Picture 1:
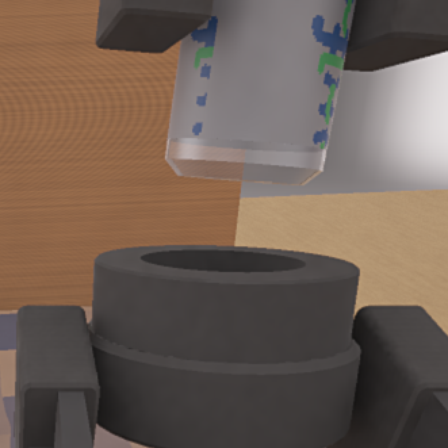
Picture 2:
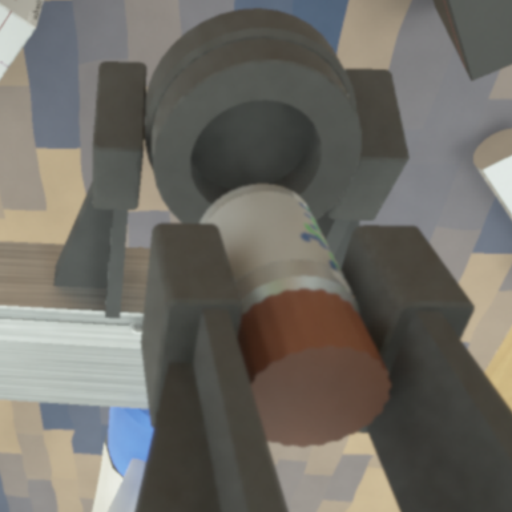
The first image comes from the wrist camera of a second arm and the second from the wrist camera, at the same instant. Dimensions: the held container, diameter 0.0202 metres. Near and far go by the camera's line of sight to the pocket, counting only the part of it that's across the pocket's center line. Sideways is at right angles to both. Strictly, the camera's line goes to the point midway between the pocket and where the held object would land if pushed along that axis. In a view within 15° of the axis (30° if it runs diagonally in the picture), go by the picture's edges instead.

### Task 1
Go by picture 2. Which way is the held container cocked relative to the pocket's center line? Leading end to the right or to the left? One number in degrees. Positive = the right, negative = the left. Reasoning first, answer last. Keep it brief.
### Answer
Leading end at (251, 228)
30 mm back along its center line: (292, 339)
If it were straight, that would be at (274, 341)
The difference has a component of 18.0 px to the right
At about 7.13 px/mm, that's 18.0 / 7.13 = 2.5 mm
Its back end leans asin(2.5 / 30) = 5° that way, so its leading end points to the left
So: -5
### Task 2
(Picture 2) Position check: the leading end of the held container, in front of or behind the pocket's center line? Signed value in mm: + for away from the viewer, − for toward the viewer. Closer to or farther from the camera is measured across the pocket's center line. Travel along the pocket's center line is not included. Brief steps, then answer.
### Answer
Picture 2: leading end at (251, 228), pocket at (254, 160)
Picture 1: leading end at (238, 180), pocket at (221, 259)
Let g be the gap along the axis, d the offset away from picture 2's camera, and s the offset to the right in picture 2
s ≈ -3.3 mm
In picture 2 it looks 11.4 mm out along the axis: 0.49 g + 0.87 d + 0.02 s = 11.4
In picture 1 it looks 10.7 mm out along the axis: 0.99 g - 0.11 d + 0.08 s = 10.7
Solving: g = 11.8 mm, d = 6.5 mm
So: 6.5
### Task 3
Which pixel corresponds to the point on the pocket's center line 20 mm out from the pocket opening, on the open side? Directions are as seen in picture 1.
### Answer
(233, 118)
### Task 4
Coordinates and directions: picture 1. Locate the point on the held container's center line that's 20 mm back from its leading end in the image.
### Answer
(265, 19)
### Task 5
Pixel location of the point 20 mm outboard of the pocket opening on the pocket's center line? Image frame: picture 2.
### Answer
(269, 219)
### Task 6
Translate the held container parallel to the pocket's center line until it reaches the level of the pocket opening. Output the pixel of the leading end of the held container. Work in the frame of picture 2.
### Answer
(244, 194)
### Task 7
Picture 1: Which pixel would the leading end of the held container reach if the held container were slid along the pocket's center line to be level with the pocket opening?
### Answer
(230, 267)
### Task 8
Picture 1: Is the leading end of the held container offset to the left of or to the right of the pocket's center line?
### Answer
Right
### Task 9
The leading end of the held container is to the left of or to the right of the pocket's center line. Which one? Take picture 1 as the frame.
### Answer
Right
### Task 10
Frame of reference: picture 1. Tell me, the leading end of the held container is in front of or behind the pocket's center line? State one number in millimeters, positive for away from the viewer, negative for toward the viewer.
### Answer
-7.2
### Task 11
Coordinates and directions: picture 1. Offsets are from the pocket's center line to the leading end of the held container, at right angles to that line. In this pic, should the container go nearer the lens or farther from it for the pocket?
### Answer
Farther
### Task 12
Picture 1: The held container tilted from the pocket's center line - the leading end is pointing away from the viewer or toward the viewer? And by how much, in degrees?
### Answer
Toward, 3 degrees
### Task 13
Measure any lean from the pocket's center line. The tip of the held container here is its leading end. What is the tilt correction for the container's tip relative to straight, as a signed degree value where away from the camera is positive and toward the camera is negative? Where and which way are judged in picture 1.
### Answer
+3°
